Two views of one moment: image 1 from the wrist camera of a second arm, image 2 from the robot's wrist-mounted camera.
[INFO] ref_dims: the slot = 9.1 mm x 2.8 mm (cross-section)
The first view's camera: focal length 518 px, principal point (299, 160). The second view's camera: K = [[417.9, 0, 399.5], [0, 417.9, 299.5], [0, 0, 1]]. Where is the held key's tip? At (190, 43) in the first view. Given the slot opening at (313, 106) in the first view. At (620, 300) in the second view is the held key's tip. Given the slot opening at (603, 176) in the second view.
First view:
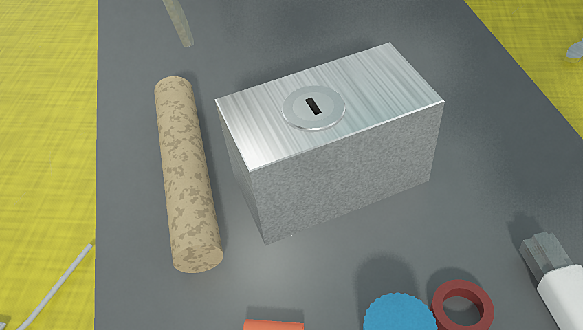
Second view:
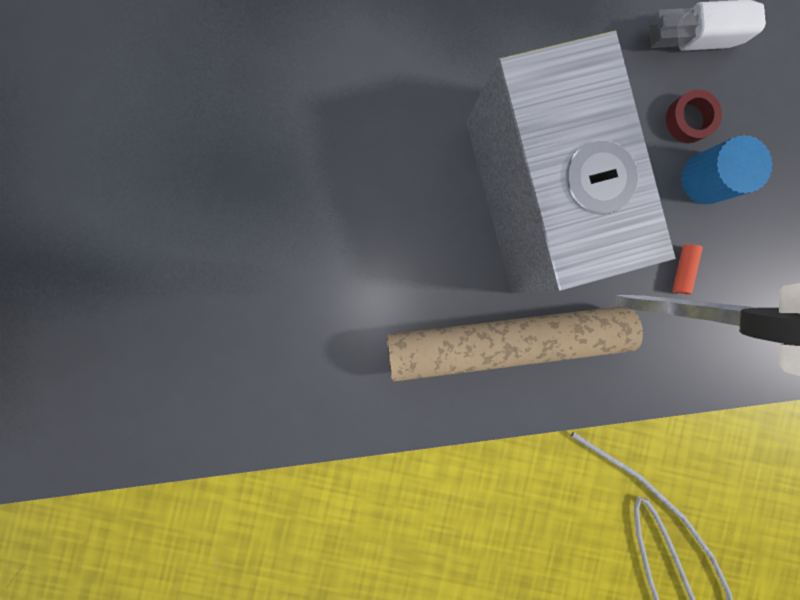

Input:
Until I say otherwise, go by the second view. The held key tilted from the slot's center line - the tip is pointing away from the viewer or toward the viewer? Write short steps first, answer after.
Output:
Tip at (620, 300)
30 mm back along its center line: (743, 315)
If it were straight, that would be at (720, 299)
The difference has a component of 19.6 px away from the viewer
At about 5.47 px/mm, that's 19.6 / 5.47 = 3.6 mm
Its tail end leans asin(3.6 / 30) = 7° that way, so its tip points toward the viewer
Answer: Toward

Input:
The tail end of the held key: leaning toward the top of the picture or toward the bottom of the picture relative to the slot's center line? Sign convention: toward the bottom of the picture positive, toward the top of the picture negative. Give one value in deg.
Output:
8

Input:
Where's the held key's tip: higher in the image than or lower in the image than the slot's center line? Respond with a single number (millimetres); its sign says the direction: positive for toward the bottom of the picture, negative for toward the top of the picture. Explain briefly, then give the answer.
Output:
Tip at (620, 300), slot at (603, 176)
Gap along the axis ≈ 26.2 mm
Pushed straight in, it lands at (570, 300)
Its miss has a component of 109.3 px toward the bottom of the picture
Scale that way ≈ 3.24 px/mm
Offset = 109.3 / 3.24 = 33.7 mm
Answer: 33.7

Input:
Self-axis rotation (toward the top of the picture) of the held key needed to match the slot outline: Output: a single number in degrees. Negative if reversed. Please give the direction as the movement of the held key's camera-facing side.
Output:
-15

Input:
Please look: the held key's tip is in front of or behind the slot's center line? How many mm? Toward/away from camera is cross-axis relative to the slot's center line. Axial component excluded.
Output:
20.9 mm in front

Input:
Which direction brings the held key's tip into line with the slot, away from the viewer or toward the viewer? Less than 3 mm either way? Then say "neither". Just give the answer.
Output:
Away
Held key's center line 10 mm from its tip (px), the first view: (180, 20)
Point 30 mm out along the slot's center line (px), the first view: (309, 36)
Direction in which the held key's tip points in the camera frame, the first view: [0.13, 0.51, 0.85]
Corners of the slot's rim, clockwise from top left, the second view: (588, 175), (616, 168), (618, 177), (590, 184)
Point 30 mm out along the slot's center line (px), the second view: (672, 139)
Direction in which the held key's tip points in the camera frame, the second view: [-0.21, -0.09, 0.97]
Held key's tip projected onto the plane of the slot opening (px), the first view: (206, 101)
